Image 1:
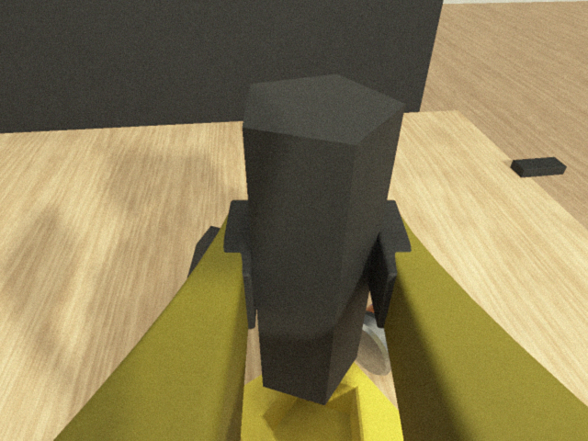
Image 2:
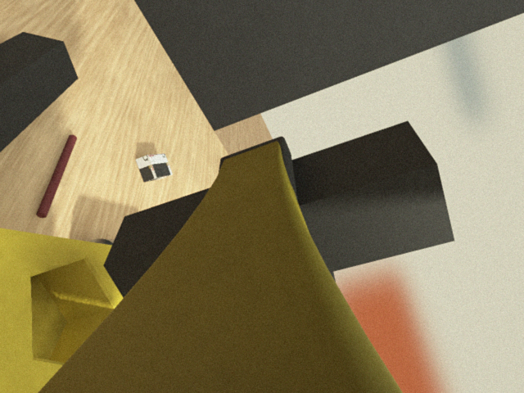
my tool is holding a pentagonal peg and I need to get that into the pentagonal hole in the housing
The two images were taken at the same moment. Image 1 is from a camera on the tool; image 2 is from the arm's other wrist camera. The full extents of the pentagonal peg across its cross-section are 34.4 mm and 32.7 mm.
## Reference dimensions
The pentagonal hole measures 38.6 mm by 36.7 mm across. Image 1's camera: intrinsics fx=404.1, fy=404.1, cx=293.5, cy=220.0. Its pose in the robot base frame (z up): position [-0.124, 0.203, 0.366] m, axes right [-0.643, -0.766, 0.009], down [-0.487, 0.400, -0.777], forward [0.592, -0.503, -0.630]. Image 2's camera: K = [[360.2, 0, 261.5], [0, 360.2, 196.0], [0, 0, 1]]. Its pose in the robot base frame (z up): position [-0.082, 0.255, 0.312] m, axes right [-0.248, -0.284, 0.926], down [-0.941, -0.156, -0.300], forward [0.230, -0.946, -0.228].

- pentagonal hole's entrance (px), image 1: (315, 415)
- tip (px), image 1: (305, 357)
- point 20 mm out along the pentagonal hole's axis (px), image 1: (318, 388)
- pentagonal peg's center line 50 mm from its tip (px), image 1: (310, 256)
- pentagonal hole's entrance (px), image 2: (76, 311)
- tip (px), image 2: (141, 267)
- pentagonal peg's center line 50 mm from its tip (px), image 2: (279, 226)
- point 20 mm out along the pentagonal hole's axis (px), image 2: (124, 297)
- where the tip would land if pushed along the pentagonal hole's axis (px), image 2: (76, 286)
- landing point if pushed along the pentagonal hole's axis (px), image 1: (303, 396)
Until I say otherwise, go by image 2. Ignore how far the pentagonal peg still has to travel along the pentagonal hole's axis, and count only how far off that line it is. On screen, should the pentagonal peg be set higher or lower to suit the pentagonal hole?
lower
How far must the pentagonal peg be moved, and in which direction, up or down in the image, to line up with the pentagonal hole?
8.3 mm down
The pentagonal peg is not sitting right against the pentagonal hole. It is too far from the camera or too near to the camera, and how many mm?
Too far from the camera, by 2.4 mm.
